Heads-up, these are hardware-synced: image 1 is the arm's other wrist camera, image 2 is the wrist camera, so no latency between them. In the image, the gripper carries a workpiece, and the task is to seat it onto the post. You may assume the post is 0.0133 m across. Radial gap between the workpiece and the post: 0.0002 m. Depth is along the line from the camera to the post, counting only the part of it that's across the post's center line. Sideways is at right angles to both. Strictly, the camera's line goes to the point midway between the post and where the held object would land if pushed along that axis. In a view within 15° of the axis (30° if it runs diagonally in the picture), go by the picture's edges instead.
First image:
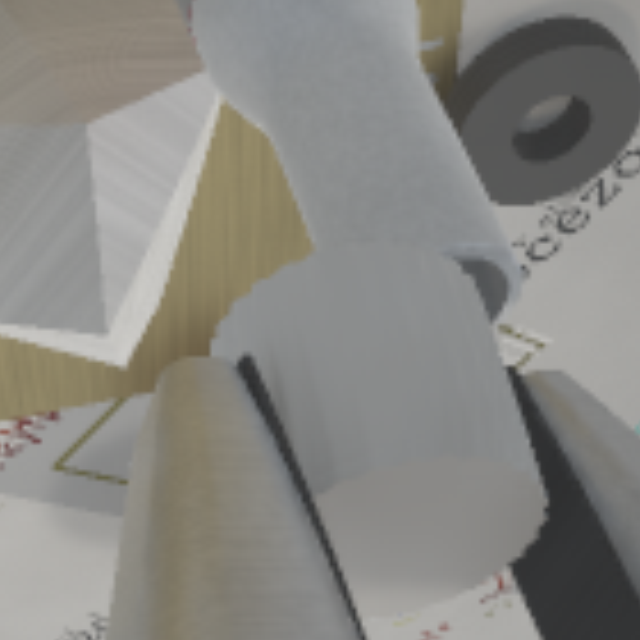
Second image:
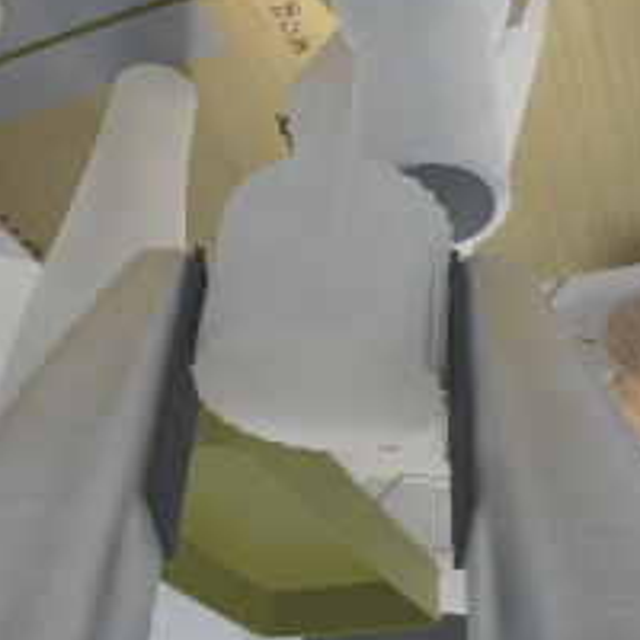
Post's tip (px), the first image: (437, 311)
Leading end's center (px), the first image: (346, 339)
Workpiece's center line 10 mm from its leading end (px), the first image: (381, 469)
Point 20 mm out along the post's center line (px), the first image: (533, 574)
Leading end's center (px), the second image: (337, 232)
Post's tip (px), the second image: (430, 207)
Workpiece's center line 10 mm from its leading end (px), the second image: (324, 333)
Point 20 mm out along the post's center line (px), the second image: (437, 422)
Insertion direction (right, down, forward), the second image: [0.02, -0.82, 0.58]
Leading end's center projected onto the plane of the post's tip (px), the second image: (338, 213)
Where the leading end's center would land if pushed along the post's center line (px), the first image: (337, 316)
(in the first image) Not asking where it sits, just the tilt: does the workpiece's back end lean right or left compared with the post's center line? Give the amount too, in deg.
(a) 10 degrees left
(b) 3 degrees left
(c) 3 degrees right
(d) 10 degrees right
b
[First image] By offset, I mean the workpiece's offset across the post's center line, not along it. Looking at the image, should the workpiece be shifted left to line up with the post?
No
